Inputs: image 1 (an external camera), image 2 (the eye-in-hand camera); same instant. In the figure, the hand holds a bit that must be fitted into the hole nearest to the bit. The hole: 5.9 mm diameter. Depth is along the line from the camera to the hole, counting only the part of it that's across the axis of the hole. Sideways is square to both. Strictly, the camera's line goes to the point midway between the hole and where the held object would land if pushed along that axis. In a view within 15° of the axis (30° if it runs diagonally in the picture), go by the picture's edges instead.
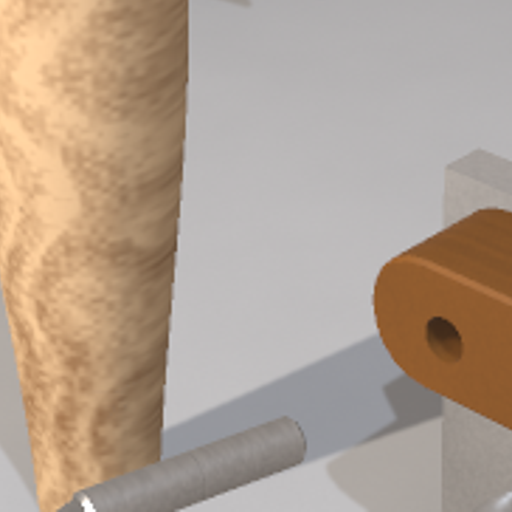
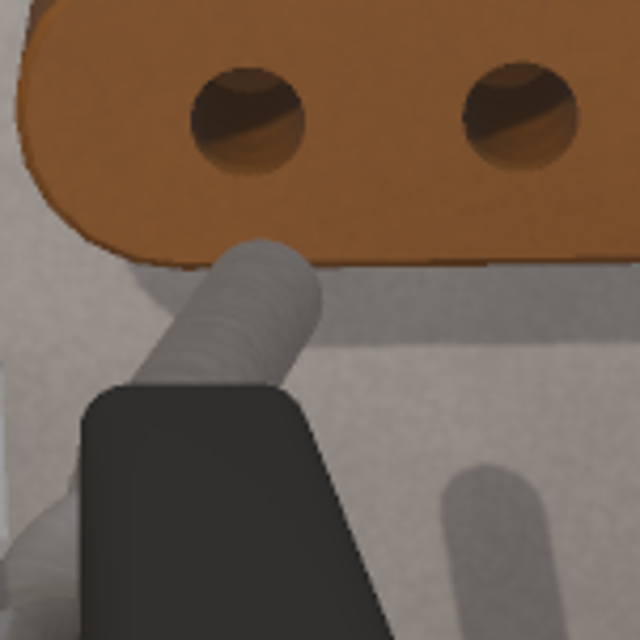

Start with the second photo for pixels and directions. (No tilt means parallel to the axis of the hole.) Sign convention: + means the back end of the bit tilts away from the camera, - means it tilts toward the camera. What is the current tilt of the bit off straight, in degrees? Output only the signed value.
-2.7
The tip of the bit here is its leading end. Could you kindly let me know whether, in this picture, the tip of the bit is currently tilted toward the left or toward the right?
The tip is tilted toward the right.
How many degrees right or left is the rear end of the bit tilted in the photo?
11.1° left.
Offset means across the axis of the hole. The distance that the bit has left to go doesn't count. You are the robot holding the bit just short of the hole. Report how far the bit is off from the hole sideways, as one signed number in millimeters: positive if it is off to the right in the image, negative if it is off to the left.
+0.9 mm
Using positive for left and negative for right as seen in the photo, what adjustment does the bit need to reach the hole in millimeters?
+0.9 mm
